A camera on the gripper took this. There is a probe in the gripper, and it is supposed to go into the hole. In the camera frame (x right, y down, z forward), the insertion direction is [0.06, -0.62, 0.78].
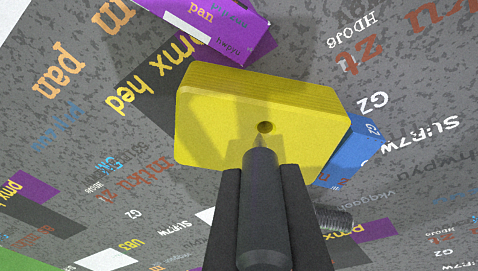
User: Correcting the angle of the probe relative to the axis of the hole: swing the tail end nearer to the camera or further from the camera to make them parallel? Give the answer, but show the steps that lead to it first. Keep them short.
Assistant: Tip at (259, 133)
50 mm back along its center line: (263, 242)
If it were straight, that would be at (264, 252)
The difference has a component of 9.3 px nearer to the camera
At about 1.74 px/mm, that's 9.3 / 1.74 = 5.3 mm
Its tail end leans asin(5.3 / 50) = 6° that way, so its tip points further from the camera
=> further

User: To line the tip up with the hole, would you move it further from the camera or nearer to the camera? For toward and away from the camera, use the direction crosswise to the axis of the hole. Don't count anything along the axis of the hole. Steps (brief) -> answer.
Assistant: Tip at (259, 133), hole at (265, 129)
Gap along the axis ≈ 8.4 mm
Pushed straight in, it lands at (258, 121)
Its miss has a component of 8.3 px nearer to the camera
Scale that way ≈ 1.66 px/mm
Offset = 8.3 / 1.66 = 5.0 mm
=> further

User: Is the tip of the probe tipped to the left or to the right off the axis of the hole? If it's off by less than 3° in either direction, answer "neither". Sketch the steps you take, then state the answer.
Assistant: Tip at (259, 133)
50 mm back along its center line: (263, 242)
If it were straight, that would be at (264, 252)
The difference has a component of 0.7 px to the left
At about 3.8 px/mm, that's 0.7 / 3.8 = 0.2 mm
Its tail end leans asin(0.2 / 50) = 0° that way
=> neither
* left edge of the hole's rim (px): (256, 129)
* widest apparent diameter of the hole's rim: 16 px
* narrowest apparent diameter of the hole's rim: 12 px
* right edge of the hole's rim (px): (273, 128)
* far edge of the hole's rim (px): (265, 135)
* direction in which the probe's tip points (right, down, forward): [0.07, -0.54, 0.84]
